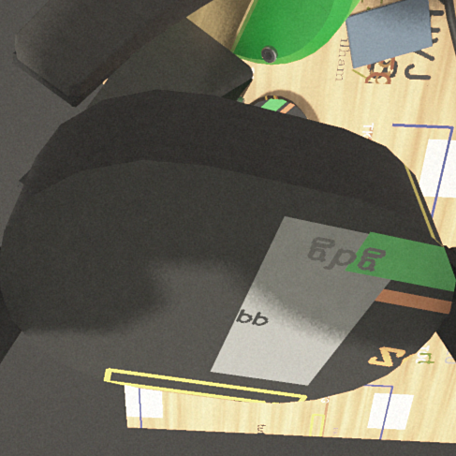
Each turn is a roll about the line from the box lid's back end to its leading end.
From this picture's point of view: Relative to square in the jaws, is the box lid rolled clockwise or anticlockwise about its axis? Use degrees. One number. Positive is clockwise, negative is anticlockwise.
15
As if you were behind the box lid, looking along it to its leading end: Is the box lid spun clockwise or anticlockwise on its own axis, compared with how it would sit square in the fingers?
Clockwise
